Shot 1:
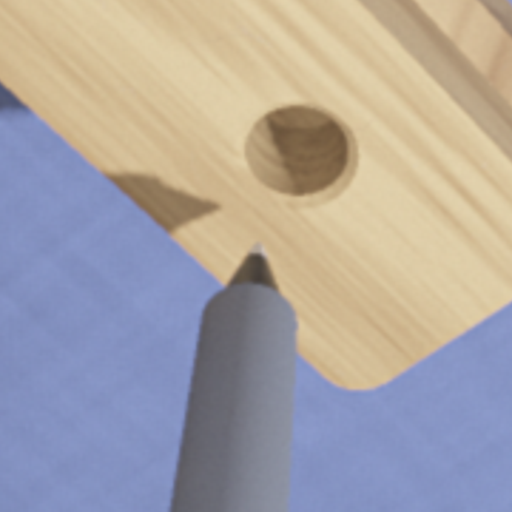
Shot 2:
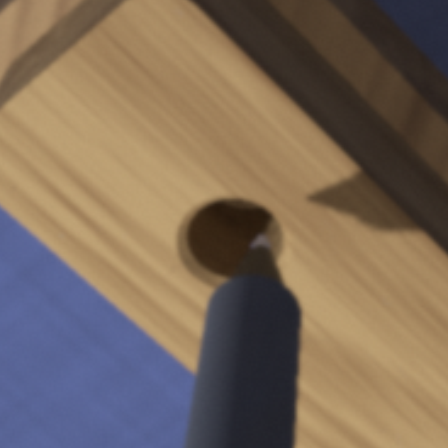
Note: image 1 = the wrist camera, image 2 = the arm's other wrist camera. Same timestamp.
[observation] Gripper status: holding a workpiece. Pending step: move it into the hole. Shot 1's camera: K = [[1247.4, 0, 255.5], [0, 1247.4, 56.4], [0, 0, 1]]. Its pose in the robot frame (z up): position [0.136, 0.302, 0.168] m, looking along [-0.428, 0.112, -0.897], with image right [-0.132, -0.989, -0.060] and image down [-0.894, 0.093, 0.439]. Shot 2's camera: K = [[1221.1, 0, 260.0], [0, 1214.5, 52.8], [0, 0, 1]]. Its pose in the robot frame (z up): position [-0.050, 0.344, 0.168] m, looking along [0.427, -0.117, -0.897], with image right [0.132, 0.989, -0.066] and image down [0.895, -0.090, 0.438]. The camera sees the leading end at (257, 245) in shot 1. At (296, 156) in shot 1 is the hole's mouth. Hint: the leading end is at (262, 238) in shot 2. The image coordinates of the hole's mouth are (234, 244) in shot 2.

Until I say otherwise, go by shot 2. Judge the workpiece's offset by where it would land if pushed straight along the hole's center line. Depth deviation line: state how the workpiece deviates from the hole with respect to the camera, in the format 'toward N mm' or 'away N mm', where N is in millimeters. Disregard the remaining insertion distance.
toward 9 mm
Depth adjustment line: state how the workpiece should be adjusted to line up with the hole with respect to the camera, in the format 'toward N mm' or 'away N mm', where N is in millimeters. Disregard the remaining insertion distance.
away 9 mm
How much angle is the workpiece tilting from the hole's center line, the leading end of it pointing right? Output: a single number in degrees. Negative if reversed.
-0.2
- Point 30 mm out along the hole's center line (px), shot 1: (288, 290)
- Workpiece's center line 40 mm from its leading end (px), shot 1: (233, 468)
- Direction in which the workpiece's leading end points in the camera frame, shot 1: [0.06, -0.44, 0.90]
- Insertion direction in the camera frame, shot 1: [0.06, -0.44, 0.90]
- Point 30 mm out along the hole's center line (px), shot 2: (213, 384)
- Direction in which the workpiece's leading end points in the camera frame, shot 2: [0.06, -0.44, 0.90]
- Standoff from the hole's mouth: 10 mm
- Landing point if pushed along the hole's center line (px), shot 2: (266, 199)
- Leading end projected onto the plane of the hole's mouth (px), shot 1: (261, 205)
